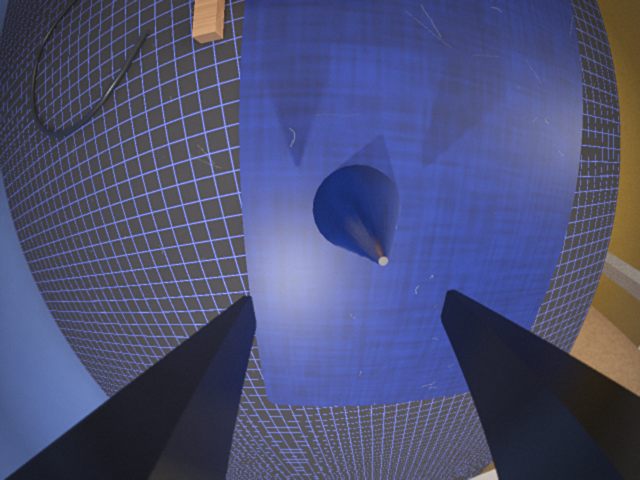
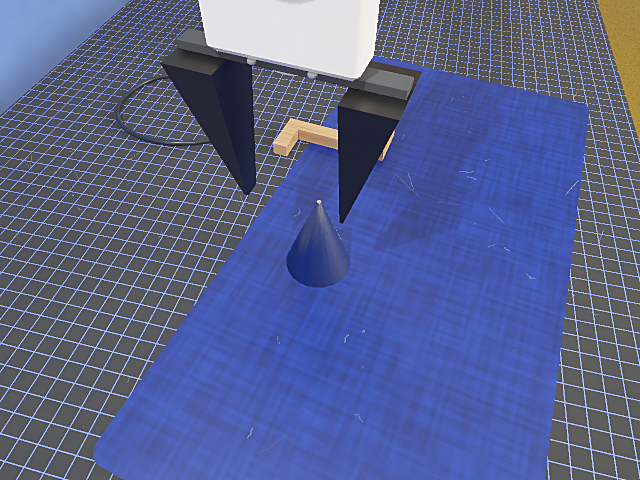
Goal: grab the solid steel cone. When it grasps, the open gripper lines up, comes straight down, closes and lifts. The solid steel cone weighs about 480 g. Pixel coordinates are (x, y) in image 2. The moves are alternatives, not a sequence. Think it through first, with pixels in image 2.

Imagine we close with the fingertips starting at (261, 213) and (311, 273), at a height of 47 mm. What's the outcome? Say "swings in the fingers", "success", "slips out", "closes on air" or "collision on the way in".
Way in: clear.
Between the pads: nothing. They close 13 mm to the side of it.
Answer: closes on air

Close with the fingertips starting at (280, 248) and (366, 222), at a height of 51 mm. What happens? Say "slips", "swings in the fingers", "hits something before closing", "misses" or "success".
Way in: clear.
The fingers overlap it by 7 mm from their tips.
They meet a corner or a slope.
That's too steep for friction to hold.
Answer: slips
